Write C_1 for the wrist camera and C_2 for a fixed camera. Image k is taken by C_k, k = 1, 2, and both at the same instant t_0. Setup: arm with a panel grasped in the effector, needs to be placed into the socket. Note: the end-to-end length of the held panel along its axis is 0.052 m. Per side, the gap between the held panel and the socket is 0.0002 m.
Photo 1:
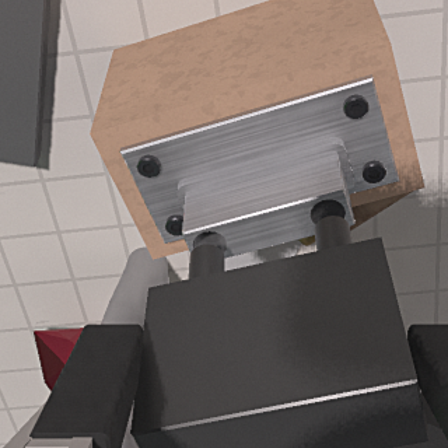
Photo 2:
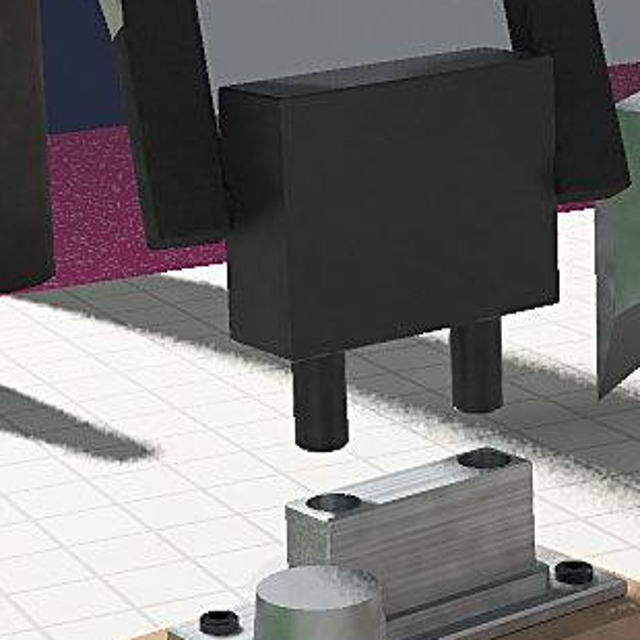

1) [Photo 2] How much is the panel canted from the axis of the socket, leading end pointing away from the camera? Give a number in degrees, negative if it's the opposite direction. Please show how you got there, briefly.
If it were straight, the panel would be seen about 73° from end-on
It's seen about 73° from end-on
Its tail end leans 73 - 73 = 0°
Answer: 0

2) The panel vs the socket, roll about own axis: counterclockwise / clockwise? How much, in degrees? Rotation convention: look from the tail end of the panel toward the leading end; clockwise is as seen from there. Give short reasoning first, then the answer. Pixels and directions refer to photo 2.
Across its leading end, its midline runs from (300, 451) to (497, 403)
Matched to the socket, that would run from (304, 452) to (493, 402)
So it's rolled about 3° clockwise
Answer: Clockwise, 3°

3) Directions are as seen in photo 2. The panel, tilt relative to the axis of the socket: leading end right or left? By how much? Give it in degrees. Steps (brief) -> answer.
Leading end at (401, 426)
50 mm back along its center line: (388, 84)
If it were straight, that would be at (388, 84)
The difference has a component of 0.0 px left
At about 7.16 px/mm, that's 0.0 / 7.16 = 0.0 mm
Its tail end leans asin(0.0 / 50) = 0° that way
Answer: 0°

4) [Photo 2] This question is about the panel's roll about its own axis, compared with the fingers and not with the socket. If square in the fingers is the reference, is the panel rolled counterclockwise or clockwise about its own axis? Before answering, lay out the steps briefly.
Across its leading end, its midline runs from (300, 451) to (497, 403)
Square in the fingers, that would run from (285, 442) to (515, 411)
So it's rolled about 16° counterclockwise
Answer: Counterclockwise

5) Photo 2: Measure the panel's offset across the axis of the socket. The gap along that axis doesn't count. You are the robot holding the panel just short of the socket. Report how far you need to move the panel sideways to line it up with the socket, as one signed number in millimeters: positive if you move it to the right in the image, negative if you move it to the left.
+1.0 mm

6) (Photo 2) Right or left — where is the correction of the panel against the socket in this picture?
Right

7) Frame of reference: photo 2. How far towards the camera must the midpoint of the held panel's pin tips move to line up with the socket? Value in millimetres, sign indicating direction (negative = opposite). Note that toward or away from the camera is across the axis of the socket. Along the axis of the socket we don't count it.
2.0

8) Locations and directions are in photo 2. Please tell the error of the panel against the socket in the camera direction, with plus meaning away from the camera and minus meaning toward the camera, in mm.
+2.0 mm

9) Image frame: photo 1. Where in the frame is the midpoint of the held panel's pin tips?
(268, 242)

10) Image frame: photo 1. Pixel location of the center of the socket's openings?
(268, 229)

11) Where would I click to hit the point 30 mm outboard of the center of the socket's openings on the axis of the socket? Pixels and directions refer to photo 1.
(274, 322)

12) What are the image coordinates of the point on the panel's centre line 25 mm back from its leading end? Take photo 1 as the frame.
(273, 323)

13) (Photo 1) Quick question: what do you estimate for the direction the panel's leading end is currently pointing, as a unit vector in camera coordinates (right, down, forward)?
[0.00, -0.57, 0.82]

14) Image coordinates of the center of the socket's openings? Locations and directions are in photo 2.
(410, 480)

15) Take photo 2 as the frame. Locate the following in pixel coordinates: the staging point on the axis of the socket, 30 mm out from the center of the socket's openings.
(402, 277)

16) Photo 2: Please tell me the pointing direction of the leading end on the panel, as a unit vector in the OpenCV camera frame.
[0.06, 0.98, 0.17]

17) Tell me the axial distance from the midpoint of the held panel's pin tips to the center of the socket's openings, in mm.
7.5 mm

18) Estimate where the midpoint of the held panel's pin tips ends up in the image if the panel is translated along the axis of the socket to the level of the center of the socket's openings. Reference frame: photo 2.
(403, 476)

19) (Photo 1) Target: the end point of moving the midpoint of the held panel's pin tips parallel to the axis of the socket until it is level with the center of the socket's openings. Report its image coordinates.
(267, 221)

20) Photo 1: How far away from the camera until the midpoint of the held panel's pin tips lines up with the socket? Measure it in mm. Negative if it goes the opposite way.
2.3
